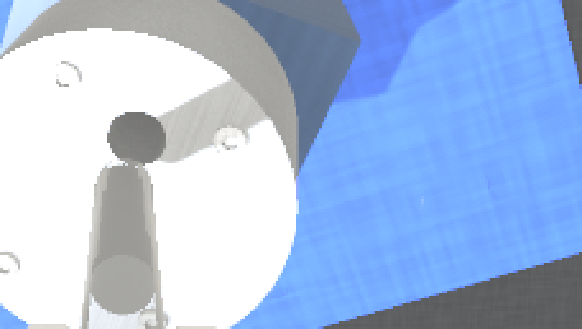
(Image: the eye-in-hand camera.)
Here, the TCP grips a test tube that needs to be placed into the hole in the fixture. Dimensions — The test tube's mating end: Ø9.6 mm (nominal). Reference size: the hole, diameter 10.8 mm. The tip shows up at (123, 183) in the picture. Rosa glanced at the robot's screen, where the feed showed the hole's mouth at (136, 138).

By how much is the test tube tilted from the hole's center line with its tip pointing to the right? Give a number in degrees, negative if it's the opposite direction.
-7

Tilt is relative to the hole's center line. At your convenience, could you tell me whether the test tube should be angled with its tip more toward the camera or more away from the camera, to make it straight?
Toward

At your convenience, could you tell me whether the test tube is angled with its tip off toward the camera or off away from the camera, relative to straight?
Away

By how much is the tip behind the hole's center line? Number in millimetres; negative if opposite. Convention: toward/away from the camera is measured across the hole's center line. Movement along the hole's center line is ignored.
2.8

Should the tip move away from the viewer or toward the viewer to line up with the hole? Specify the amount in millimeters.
toward, 2.8 mm

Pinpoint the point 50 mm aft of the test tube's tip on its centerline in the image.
(122, 324)

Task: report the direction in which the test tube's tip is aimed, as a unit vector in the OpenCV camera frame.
[0.02, -0.28, 0.96]

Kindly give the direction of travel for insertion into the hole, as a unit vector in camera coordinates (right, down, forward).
[0.20, -0.41, 0.89]

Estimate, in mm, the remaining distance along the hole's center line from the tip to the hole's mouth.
12.4 mm

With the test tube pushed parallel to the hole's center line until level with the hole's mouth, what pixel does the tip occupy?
(135, 153)

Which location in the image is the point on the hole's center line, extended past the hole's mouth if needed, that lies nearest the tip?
(124, 168)
